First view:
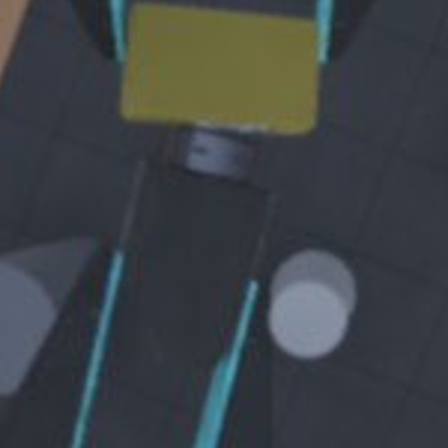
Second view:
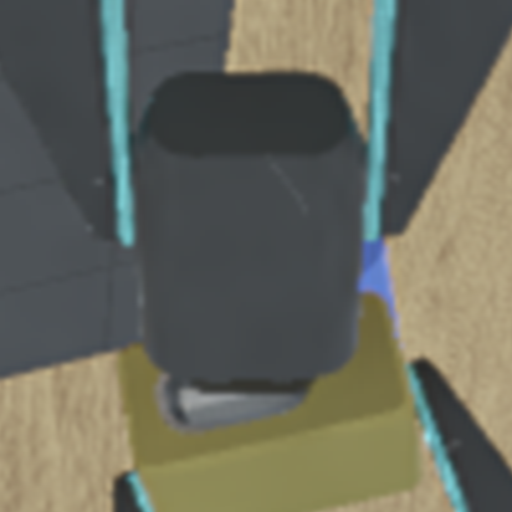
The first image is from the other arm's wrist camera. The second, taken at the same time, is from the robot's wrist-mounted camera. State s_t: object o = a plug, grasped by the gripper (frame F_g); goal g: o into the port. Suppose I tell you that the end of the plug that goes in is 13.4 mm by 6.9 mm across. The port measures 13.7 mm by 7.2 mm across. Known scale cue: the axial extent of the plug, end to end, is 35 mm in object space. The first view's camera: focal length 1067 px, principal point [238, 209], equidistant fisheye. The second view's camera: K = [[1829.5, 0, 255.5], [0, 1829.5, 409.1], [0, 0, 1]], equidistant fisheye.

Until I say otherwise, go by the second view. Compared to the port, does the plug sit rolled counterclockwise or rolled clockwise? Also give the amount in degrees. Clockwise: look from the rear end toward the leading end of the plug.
Clockwise, 10 degrees

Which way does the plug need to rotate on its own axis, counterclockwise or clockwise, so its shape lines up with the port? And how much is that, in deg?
Counterclockwise, 10 degrees

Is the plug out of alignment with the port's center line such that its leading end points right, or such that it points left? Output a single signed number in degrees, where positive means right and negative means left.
-9

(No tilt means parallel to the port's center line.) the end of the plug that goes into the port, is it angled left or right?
left

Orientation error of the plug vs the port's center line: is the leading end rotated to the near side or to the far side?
Near side

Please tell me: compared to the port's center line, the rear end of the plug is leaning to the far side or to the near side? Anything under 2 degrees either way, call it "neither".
Far side

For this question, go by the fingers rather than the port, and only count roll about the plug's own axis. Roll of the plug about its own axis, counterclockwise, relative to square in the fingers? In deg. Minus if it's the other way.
0

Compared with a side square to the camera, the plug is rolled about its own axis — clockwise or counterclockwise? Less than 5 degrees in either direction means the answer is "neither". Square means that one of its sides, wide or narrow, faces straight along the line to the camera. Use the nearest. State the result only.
neither

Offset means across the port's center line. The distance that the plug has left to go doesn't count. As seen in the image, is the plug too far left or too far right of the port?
Too far right

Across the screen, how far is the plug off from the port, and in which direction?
2.0 mm to the right
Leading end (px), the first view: [218, 134]
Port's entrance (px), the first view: [232, 126]
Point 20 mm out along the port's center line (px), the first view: [221, 259]
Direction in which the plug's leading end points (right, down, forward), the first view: [0.24, -0.97, -0.09]
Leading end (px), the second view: [250, 367]
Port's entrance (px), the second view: [233, 384]
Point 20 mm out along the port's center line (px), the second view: [200, 274]
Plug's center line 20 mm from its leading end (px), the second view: [249, 231]
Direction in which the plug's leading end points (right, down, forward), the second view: [0.00, 0.59, 0.81]
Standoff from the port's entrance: 1.2 mm
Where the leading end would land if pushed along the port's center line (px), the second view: [252, 374]
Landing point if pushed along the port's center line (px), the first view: [219, 125]

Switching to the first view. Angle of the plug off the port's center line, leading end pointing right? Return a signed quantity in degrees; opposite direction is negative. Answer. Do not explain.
9

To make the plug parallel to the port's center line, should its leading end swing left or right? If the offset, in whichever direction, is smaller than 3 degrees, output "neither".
Left
